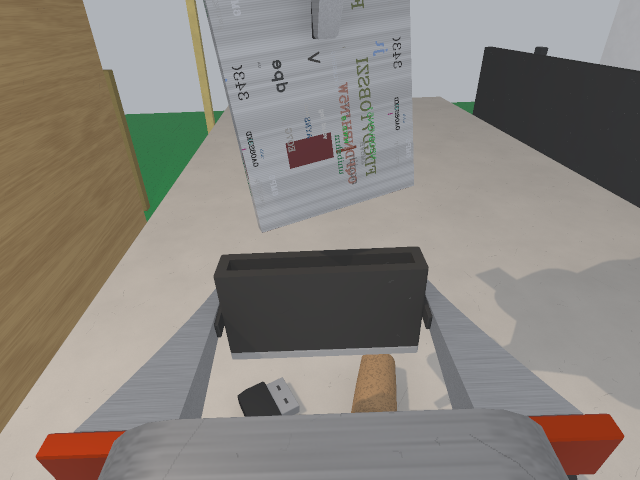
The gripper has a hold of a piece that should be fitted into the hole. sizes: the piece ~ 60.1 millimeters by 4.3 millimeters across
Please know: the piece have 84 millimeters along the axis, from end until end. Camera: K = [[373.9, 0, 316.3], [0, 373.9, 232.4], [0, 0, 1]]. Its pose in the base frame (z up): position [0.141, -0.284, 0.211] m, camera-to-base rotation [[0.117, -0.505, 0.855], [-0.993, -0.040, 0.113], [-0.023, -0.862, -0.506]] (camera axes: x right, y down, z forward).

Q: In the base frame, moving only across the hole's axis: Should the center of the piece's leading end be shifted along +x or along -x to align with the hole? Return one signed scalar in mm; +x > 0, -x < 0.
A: -19

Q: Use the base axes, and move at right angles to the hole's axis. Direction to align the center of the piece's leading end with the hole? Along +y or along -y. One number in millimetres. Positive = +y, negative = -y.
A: 6

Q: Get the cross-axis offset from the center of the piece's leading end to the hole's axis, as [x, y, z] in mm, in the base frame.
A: [-18.9, 5.6, -0.2]

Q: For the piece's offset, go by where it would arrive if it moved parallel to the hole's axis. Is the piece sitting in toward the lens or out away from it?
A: out

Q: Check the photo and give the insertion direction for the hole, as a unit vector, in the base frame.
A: [0.01, -0.02, -1.00]

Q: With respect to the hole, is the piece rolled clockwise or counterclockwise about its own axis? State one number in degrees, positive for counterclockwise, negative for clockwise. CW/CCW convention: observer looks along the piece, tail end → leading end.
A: 22.2

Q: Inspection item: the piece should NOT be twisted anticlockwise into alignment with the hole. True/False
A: True

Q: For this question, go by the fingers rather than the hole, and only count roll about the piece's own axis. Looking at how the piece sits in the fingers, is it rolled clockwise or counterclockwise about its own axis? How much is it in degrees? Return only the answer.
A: 0.2 degrees counterclockwise

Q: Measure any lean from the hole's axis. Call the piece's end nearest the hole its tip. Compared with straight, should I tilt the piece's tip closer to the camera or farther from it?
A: Farther from the camera.

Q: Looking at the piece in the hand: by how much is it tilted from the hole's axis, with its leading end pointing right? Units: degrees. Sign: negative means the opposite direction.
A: 5.8

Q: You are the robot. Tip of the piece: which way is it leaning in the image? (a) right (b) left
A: a
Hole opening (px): (320, 261)
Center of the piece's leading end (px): (340, 206)
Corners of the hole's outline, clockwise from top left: (229, 259), (411, 252), (415, 262), (226, 270)
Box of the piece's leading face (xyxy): [258, 182, 414, 233]
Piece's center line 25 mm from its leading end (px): (331, 137)
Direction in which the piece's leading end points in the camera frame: [0.14, 0.87, 0.47]
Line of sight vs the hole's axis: 55.1 degrees
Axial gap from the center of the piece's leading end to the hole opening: 11 mm
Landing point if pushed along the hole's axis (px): (340, 232)
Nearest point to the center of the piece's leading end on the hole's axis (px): (318, 232)
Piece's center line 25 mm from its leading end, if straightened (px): (339, 137)
